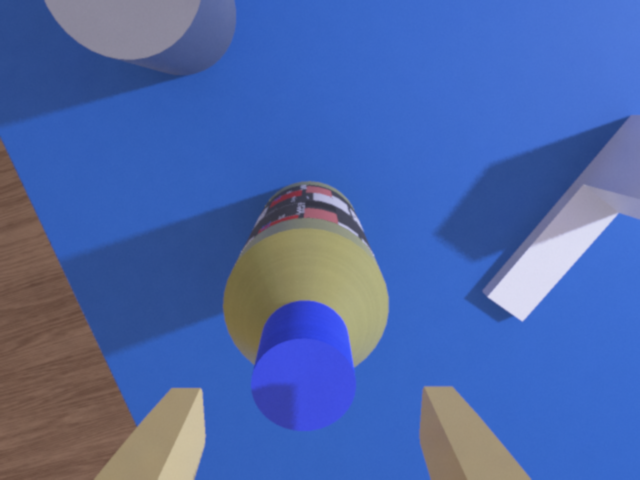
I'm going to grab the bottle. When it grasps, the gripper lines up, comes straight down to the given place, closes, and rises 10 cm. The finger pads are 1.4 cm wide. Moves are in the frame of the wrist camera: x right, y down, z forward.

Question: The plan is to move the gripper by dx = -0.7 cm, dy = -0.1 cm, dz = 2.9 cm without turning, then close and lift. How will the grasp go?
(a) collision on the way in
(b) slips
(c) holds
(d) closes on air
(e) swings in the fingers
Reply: c
